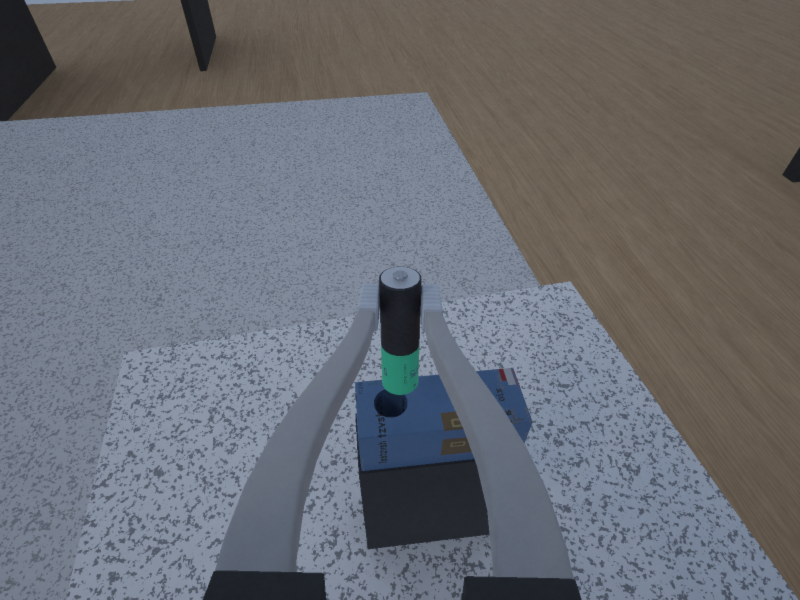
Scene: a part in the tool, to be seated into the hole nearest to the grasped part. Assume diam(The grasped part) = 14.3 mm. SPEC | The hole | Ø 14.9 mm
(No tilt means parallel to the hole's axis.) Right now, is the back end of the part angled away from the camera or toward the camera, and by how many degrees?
Away from the camera, 8 degrees
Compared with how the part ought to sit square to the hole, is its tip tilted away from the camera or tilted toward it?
Toward it
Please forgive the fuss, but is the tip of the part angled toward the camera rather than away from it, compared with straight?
Yes
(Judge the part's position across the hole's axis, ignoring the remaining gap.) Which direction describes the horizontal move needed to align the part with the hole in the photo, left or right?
Left
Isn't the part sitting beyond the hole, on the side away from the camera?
No
